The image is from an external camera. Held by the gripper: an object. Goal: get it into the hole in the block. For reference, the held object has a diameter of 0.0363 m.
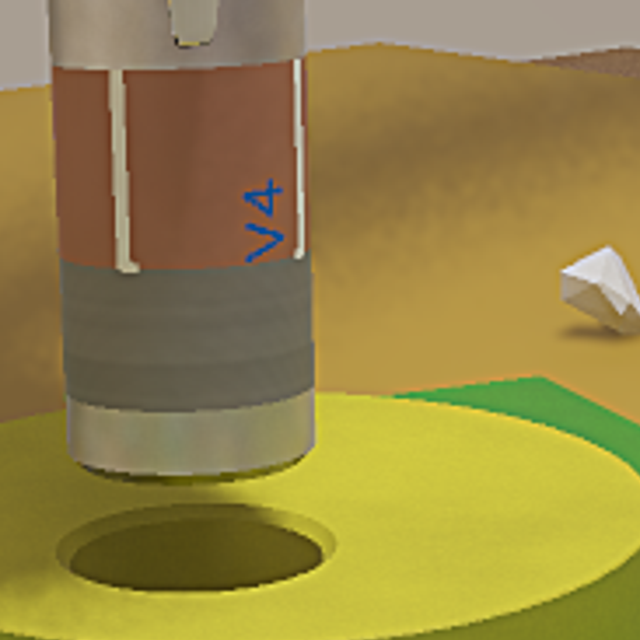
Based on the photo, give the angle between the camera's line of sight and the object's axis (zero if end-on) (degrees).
76.7 degrees
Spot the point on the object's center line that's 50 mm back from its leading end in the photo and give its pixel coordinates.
(180, 116)
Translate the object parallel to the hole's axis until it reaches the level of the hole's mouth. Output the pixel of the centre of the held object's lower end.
(195, 541)
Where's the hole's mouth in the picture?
(196, 545)
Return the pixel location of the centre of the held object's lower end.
(192, 458)
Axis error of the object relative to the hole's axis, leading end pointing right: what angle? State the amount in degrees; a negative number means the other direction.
0.1
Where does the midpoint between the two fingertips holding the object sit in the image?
(187, 56)
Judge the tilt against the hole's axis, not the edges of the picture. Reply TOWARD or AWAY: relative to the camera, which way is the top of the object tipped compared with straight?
AWAY
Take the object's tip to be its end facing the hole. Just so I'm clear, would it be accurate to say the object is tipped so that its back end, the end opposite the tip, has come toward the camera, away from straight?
No
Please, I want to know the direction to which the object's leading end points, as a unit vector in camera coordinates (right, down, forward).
[0.03, 0.98, 0.19]
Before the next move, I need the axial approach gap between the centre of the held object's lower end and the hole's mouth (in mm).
12.7 mm
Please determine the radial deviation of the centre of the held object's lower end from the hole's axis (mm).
2.1 mm
